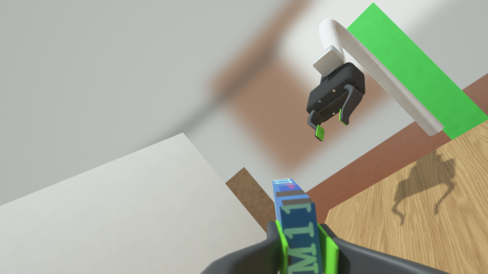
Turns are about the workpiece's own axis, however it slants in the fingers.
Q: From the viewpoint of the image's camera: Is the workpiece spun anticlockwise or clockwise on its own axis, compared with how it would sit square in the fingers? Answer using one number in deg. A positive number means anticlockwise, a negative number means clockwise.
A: 9
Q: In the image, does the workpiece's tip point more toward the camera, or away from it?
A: away
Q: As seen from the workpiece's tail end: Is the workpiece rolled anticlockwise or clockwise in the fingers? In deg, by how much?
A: anticlockwise, 9 deg
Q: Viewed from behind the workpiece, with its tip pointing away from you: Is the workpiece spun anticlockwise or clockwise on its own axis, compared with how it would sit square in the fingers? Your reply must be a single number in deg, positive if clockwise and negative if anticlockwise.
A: -9
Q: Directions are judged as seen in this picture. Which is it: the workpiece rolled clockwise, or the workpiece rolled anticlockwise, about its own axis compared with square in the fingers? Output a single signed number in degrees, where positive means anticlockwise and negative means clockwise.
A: 9
